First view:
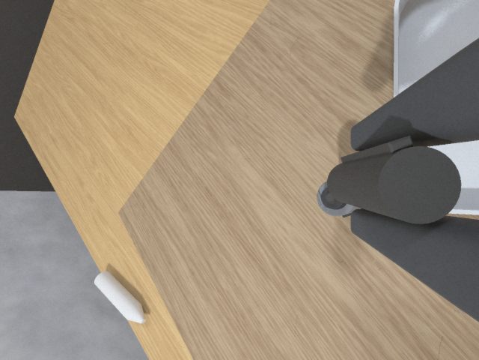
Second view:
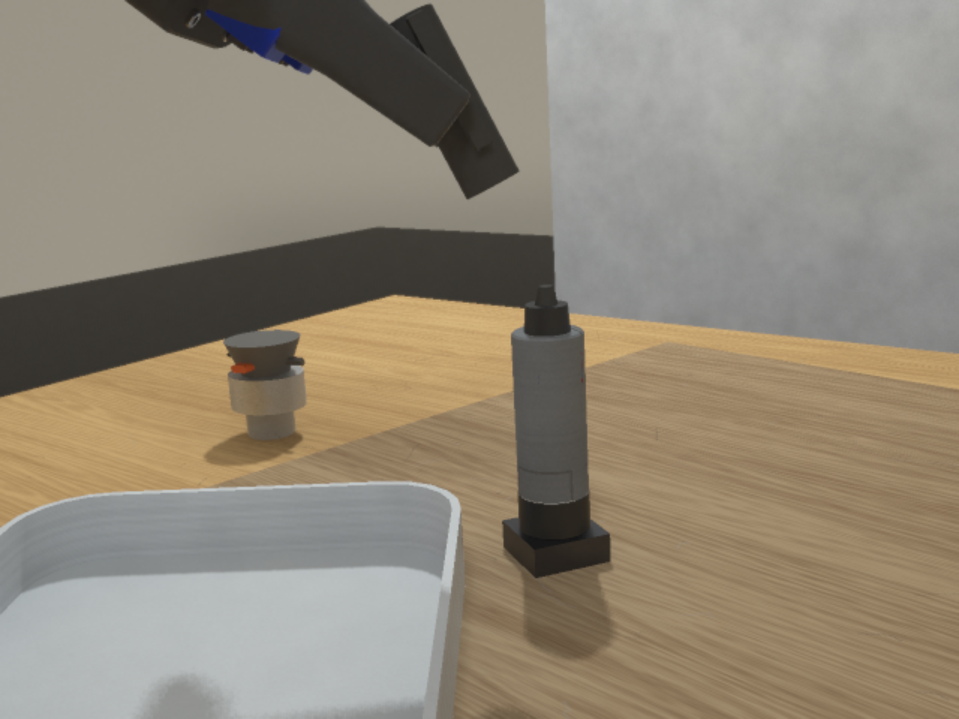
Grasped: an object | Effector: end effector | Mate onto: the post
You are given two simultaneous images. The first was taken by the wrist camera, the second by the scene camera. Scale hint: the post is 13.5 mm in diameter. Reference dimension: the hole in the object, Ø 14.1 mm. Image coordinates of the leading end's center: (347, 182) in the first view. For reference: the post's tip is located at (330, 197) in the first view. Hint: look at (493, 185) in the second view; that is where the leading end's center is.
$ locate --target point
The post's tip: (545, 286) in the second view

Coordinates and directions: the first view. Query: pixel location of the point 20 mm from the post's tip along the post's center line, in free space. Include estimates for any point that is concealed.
(319, 197)

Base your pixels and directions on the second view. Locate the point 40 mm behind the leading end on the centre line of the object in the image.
(421, 50)

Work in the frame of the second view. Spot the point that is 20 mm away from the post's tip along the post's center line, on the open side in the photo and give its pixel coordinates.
(542, 214)

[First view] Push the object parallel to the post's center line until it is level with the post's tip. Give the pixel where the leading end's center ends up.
(358, 185)

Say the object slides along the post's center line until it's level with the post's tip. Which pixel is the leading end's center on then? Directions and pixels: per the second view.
(498, 292)

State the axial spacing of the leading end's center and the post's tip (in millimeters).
29.2 mm

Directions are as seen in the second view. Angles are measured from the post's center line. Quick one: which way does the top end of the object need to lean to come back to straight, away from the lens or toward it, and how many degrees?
Toward the lens, 3°

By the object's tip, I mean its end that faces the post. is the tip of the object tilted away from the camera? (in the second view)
no

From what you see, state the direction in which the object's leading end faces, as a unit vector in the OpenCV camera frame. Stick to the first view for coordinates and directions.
[0.11, 0.00, 0.99]

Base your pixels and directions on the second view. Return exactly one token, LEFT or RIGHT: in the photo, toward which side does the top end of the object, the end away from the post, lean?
LEFT

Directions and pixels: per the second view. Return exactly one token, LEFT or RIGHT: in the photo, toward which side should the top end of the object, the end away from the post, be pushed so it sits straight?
RIGHT

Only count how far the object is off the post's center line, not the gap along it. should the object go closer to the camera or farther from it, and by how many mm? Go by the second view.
farther from the camera, 6.3 mm

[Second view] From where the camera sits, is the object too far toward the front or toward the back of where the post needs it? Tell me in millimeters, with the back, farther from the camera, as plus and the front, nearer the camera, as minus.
-6.3 mm

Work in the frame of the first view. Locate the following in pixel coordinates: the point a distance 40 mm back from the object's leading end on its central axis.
(398, 184)

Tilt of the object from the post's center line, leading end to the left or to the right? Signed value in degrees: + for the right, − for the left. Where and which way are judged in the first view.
-25

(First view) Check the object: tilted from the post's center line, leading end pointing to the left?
yes
